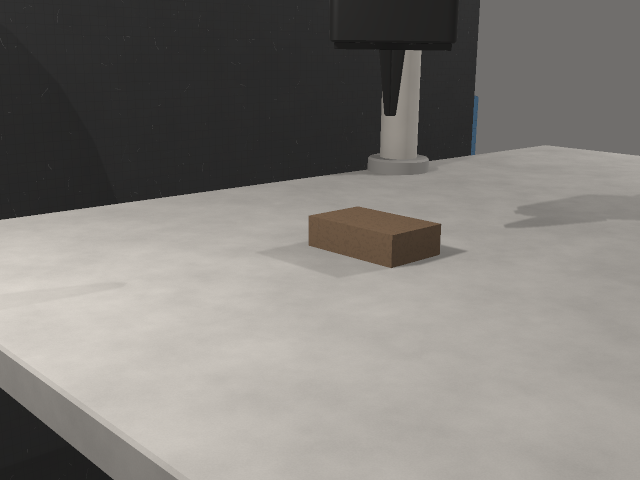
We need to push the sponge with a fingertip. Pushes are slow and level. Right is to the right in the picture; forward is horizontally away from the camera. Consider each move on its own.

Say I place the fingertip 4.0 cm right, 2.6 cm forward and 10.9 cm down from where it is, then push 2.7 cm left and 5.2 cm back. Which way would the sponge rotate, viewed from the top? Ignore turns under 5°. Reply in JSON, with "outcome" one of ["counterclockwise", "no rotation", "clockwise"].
{"outcome": "clockwise"}

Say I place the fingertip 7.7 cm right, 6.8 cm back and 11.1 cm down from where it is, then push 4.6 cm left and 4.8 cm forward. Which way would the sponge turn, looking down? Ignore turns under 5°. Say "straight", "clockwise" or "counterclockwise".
counterclockwise

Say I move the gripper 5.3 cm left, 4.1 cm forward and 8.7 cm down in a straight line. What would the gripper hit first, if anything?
Nothing

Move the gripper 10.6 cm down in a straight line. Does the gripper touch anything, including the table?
Yes.

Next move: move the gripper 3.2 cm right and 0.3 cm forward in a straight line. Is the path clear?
Yes.

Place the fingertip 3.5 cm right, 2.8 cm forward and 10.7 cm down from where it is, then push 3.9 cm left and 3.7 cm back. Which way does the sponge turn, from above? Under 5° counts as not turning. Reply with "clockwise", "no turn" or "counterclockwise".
no turn

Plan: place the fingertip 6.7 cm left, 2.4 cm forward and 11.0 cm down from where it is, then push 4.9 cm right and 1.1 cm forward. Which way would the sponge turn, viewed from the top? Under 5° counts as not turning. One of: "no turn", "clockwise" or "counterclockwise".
clockwise

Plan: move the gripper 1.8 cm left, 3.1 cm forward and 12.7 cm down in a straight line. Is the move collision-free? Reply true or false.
false

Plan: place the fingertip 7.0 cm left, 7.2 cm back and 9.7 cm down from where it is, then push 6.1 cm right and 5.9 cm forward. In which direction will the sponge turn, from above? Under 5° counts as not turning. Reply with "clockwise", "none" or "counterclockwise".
none

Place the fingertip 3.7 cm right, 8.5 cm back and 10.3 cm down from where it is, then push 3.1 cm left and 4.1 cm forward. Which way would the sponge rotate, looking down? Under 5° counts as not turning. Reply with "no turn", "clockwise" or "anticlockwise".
no turn

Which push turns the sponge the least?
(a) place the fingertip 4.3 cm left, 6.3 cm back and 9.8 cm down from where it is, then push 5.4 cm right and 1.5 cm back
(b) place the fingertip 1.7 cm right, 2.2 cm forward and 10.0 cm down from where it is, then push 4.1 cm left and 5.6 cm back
(b)
